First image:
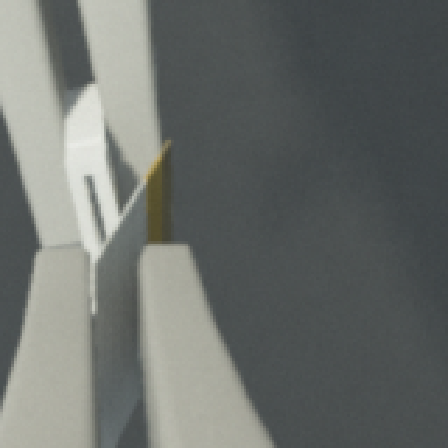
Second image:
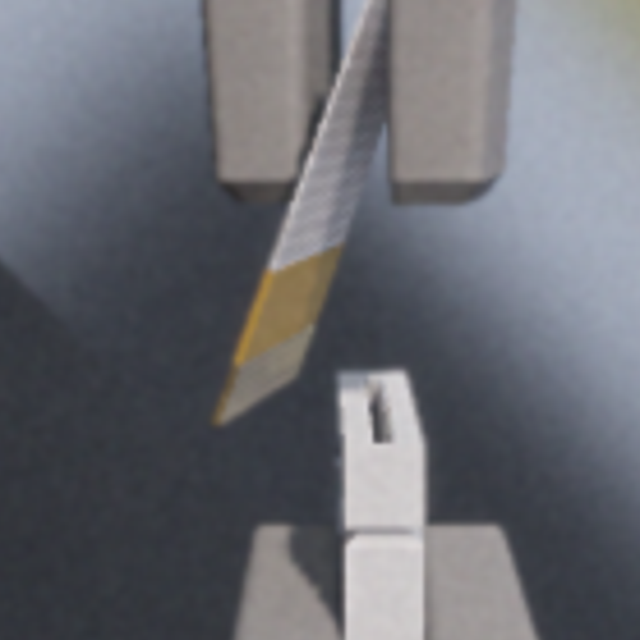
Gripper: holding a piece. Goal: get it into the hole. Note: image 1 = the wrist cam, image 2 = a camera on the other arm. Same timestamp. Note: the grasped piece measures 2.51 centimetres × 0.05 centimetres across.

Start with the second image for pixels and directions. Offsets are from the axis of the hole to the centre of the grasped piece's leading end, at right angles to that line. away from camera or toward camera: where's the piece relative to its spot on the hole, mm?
toward camera, 3.8 mm
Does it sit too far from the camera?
No.
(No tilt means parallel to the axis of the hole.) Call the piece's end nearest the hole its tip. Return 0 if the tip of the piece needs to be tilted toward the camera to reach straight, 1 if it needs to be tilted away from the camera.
0
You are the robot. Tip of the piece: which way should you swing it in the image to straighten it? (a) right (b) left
a
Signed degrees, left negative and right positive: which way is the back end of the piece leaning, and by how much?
+20°
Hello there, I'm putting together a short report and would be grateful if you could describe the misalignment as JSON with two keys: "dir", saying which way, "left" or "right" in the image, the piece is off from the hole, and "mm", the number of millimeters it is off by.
{"dir": "left", "mm": 7.9}
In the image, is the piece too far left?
Yes
